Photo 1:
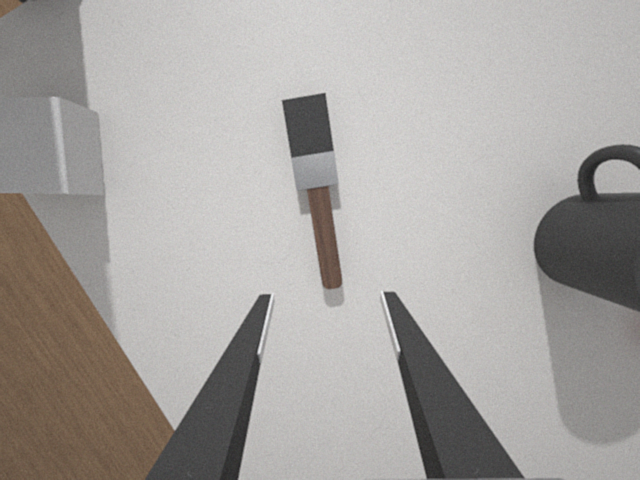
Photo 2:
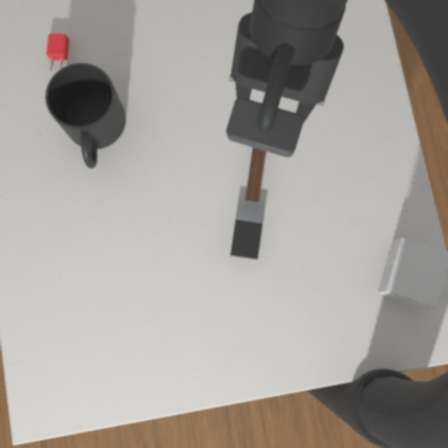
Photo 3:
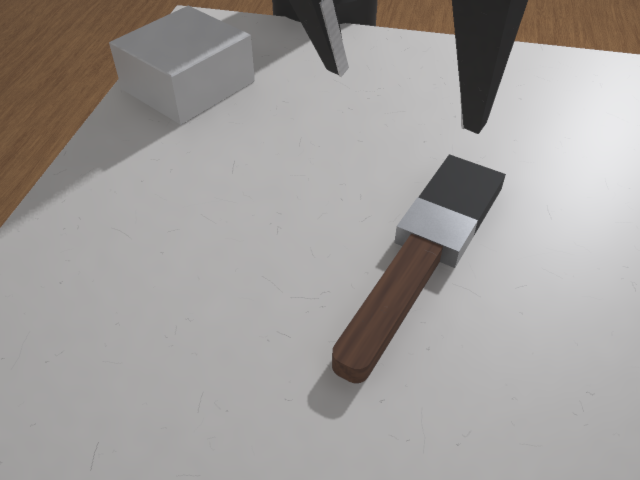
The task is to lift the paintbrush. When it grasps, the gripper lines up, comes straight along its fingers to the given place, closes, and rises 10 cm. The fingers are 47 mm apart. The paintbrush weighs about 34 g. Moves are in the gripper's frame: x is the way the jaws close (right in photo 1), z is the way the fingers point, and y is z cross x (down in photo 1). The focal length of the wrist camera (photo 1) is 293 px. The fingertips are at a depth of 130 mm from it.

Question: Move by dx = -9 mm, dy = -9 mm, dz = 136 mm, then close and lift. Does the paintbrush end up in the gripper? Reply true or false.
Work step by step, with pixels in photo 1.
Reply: Open fingertips: (285, 185) and (341, 184)
Their height above the table: 4 mm
Way in: clear.
The fingers overlap it by 10 mm from their tips.
Width at the pads: 35 mm
Once gripped, the pads press on it head-on.
Weight: about 34 g
Center of mass: (317, 184)
The pads can hold that.
Answer: true

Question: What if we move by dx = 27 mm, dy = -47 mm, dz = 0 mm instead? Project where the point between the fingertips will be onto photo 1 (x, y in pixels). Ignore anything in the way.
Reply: (397, 194)

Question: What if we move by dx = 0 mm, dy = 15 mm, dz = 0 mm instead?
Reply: (327, 322)
